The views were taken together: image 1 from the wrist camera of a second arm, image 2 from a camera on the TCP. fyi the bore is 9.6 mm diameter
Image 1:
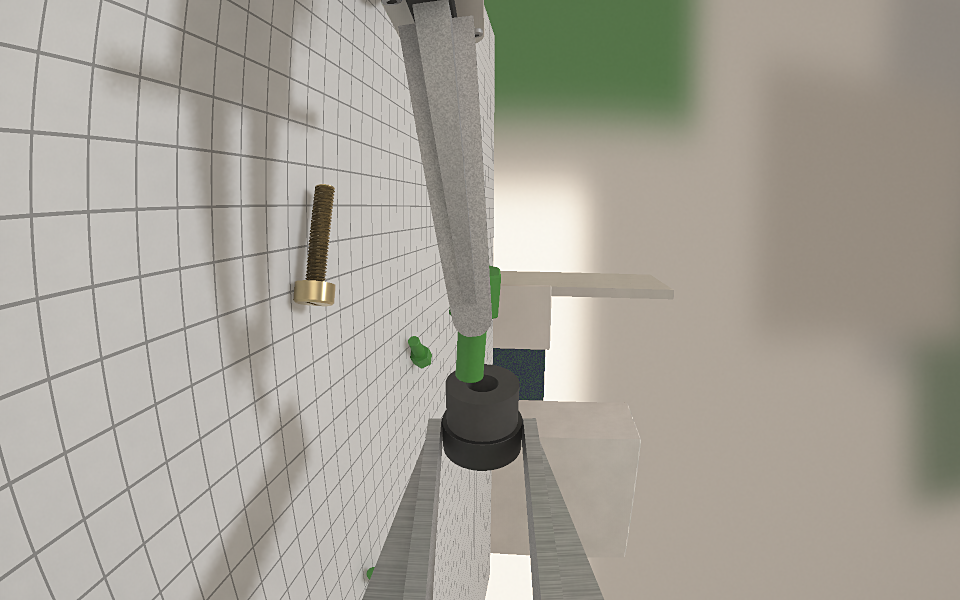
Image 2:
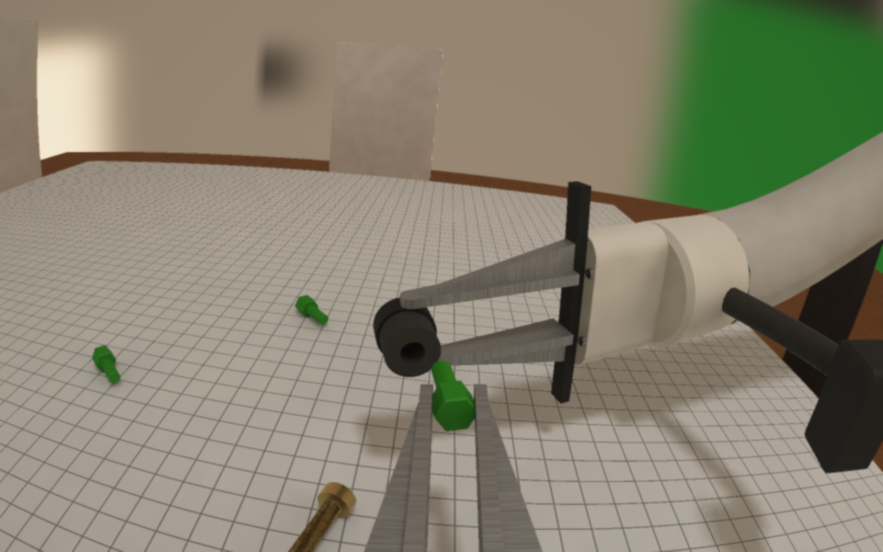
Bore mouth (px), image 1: (482, 383)
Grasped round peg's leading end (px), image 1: (469, 377)
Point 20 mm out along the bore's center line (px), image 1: (482, 323)
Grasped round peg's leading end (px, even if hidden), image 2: (441, 368)
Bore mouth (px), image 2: (412, 353)
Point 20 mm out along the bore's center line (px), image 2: (423, 382)
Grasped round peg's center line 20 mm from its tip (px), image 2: (450, 397)
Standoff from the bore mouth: 8 mm
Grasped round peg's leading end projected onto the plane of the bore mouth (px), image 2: (436, 357)
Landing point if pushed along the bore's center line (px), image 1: (469, 400)

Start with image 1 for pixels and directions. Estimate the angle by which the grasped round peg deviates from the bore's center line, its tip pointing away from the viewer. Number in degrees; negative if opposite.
-4

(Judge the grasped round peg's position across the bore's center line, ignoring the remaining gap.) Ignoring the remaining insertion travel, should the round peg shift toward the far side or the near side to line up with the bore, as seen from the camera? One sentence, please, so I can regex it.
It should shift toward the far side.

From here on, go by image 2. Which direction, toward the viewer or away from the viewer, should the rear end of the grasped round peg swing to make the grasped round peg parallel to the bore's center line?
Away
